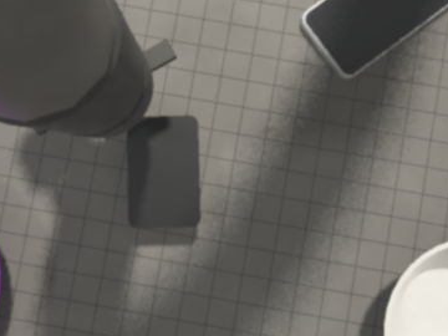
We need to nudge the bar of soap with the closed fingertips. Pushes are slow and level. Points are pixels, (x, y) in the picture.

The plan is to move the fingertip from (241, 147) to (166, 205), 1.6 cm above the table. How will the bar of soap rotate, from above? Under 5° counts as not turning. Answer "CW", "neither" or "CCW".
CW
